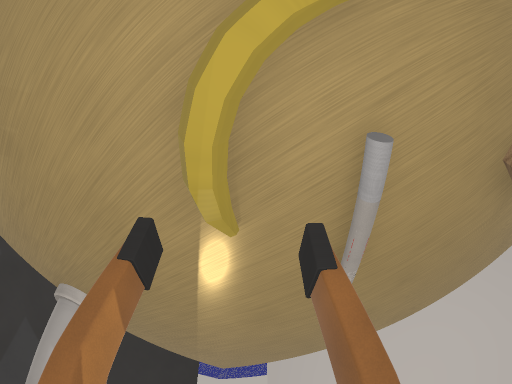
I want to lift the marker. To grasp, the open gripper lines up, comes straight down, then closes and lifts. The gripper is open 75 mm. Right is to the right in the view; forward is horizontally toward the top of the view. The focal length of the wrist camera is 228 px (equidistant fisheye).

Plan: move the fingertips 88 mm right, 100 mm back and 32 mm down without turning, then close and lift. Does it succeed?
Yes.

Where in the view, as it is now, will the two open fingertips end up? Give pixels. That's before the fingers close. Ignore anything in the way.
(295, 286) and (366, 281)

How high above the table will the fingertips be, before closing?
5 mm

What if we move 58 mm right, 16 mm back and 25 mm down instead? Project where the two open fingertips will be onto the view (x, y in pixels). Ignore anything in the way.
(266, 227) and (372, 226)

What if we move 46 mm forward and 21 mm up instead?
(110, 182) and (329, 187)

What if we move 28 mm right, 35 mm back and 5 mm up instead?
(216, 283) and (337, 281)

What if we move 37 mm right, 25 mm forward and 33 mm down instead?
(230, 163) and (356, 168)

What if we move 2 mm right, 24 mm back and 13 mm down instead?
(177, 248) and (296, 252)

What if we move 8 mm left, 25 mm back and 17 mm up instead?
(150, 286) and (285, 294)
